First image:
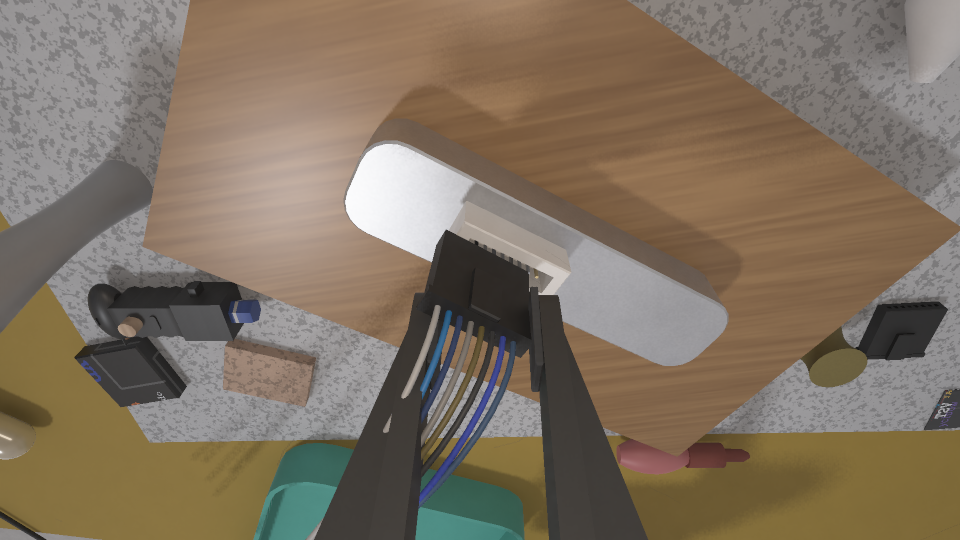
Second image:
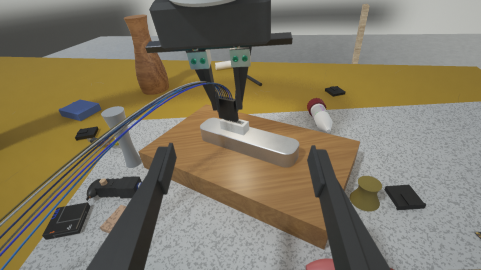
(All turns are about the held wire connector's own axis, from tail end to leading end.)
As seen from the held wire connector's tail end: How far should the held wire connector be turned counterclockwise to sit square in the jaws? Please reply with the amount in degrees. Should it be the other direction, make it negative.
29
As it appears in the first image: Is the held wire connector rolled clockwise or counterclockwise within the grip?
clockwise
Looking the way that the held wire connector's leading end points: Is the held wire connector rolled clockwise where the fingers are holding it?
yes
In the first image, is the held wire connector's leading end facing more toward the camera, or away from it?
away
